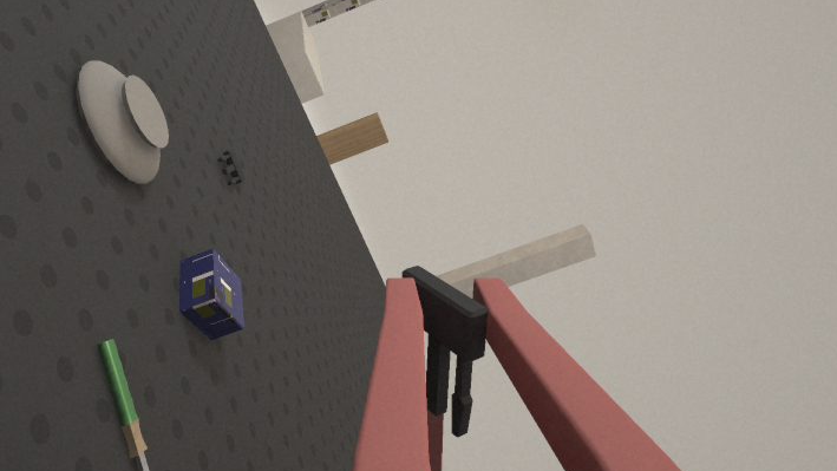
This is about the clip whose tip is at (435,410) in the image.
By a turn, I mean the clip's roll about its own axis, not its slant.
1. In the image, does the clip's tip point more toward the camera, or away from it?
Away

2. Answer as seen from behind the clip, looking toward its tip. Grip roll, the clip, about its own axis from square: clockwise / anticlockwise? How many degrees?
30.7 degrees anticlockwise

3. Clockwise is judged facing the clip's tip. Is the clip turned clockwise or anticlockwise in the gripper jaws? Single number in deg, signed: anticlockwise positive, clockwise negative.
-30.7

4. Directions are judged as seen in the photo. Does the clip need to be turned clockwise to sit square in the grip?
Yes

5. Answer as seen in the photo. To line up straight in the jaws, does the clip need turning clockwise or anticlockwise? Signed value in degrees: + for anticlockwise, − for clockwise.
-30.7
